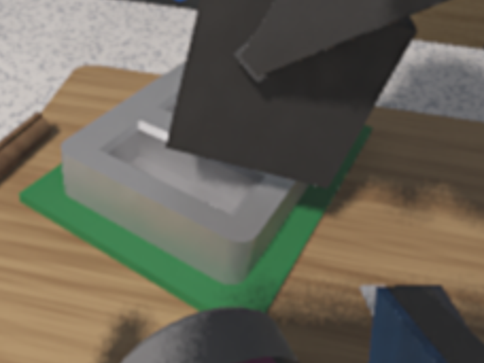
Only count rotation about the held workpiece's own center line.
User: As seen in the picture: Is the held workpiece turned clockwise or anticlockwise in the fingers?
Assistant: Anticlockwise
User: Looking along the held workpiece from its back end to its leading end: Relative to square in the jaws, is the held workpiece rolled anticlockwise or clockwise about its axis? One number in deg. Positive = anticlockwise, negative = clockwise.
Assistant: +25
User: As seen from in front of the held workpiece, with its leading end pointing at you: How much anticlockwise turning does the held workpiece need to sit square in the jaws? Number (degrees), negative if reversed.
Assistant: +25
